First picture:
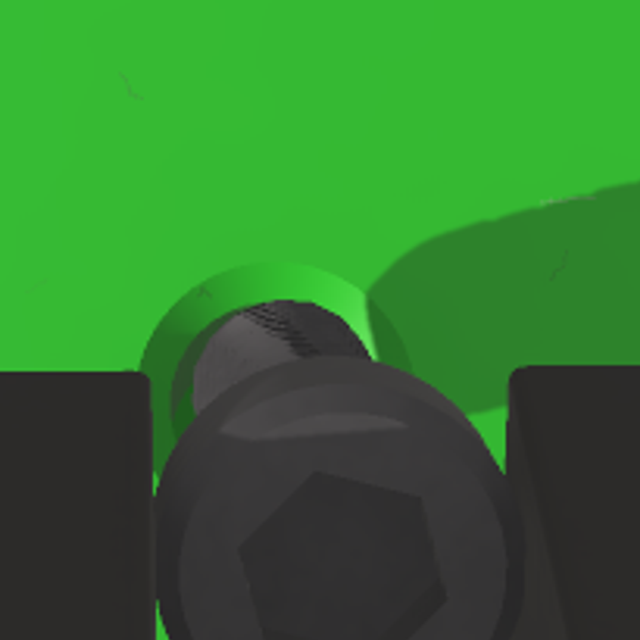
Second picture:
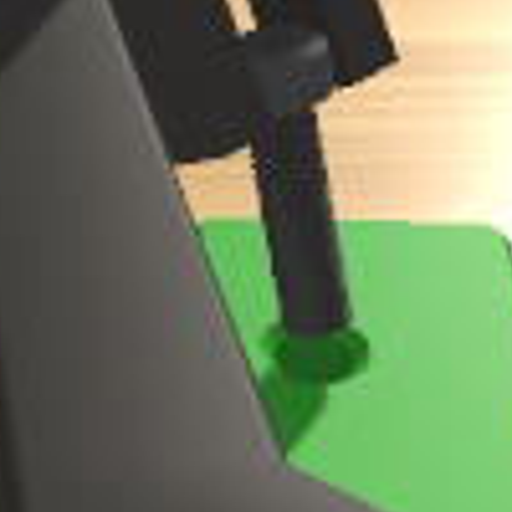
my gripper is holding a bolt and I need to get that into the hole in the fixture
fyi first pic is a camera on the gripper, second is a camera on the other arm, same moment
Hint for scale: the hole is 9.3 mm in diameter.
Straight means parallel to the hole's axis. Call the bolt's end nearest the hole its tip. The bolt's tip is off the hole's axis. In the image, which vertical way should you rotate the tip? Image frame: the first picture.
Down

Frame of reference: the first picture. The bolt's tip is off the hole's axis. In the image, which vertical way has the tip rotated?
Up

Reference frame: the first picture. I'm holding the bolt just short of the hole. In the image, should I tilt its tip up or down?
Down
